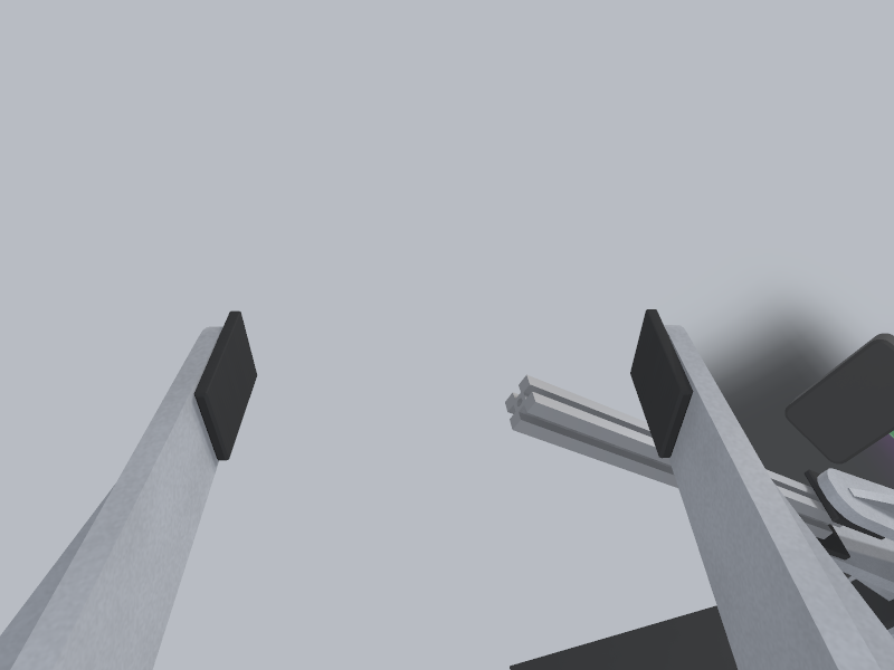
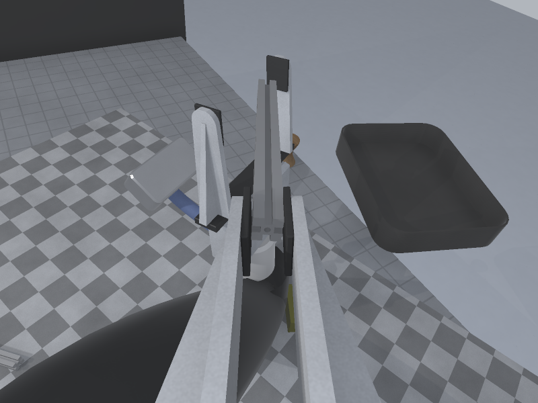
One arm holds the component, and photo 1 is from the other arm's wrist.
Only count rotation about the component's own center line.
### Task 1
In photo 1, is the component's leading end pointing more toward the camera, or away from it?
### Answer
toward
